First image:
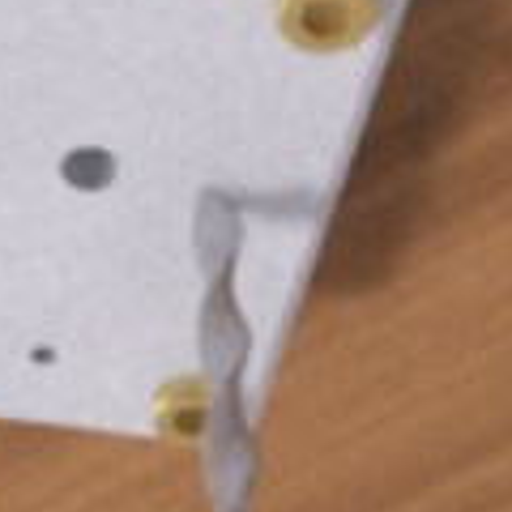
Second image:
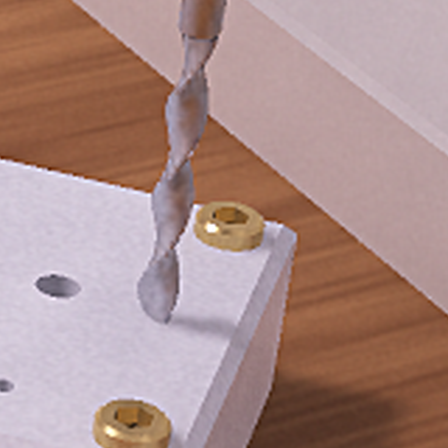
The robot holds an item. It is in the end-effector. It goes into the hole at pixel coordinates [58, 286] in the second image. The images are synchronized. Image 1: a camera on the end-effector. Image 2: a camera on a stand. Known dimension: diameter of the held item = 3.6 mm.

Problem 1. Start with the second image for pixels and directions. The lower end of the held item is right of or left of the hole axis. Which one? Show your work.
Leading end at [154, 312], hole at [58, 286]
Gap along the axis ≈ 0.3 mm
Pushed straight in, it lands at [153, 315]
Its miss has a component of 98.9 px right
Scale that way ≈ 11.57 px/mm
Offset = 98.9 / 11.57 = 8.5 mm
So: Right
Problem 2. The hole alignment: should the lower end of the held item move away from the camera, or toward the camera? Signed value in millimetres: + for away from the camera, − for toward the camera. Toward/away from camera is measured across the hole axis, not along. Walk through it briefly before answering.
The second image: leading end at [154, 312], hole at [58, 286]
The first image: leading end at [217, 201], hole at [89, 169]
Let g be the gap along the axis, d the offset away from the second image's camera, and s the offset to the right in the second image
s ≈ 8.5 mm
In the second image it looks -1.0 mm out along the axis: 0.87 g + 0.49 d - 0.01 s = -1.0
In the first image it looks 2.0 mm out along the axis: 0.66 g - 0.75 d = 2.0
Solving: g = 0.3 mm, d = -2.4 mm
So: 2.4
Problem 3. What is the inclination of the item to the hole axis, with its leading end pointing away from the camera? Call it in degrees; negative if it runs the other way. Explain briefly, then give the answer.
If it were straight, the item would be seen about 60° from end-on
It's seen about 55° from end-on
Its tail end leans 60 - 55 = 5° toward the camera, so its leading end points away from the camera
So: 5
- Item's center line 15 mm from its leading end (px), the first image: [226, 378]
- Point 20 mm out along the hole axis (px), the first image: [87, 391]
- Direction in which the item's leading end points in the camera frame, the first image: [-0.04, -0.78, 0.63]
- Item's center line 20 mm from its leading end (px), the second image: [185, 118]
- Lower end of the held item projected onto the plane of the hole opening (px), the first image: [217, 198]
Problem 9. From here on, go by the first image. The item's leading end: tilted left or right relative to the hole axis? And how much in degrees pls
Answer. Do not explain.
0 degrees
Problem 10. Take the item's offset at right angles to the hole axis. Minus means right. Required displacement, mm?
8.4 mm
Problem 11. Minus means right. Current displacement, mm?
-8.4 mm
